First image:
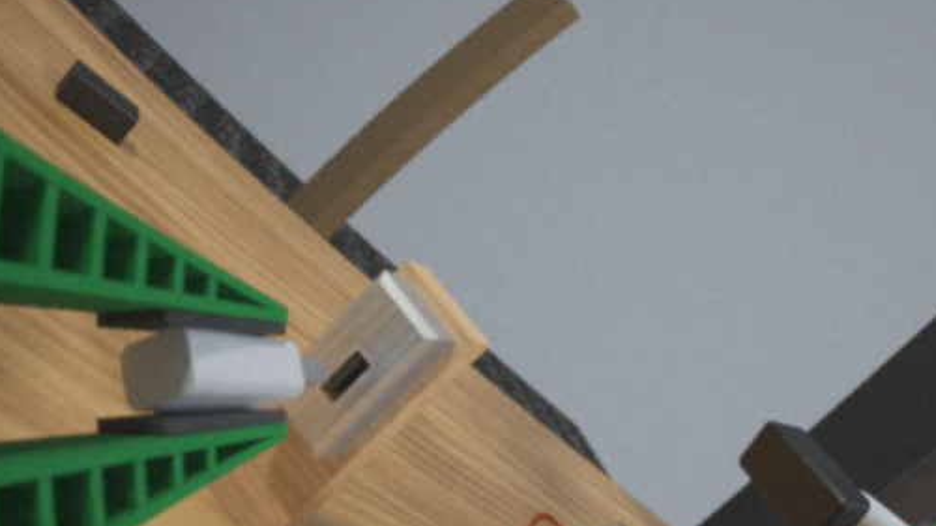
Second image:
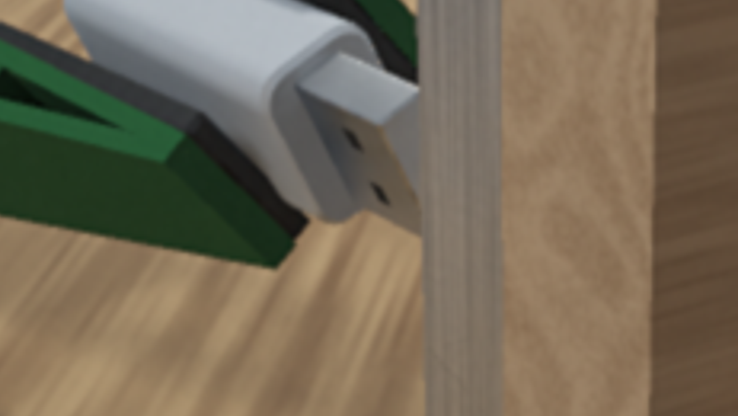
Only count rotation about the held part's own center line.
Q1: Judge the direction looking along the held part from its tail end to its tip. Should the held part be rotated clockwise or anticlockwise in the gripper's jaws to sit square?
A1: clockwise

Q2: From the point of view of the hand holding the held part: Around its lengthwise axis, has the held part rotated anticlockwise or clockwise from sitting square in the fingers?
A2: anticlockwise

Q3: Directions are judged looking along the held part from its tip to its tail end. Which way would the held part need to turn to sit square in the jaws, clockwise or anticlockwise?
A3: anticlockwise

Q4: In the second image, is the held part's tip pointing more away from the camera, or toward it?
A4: toward
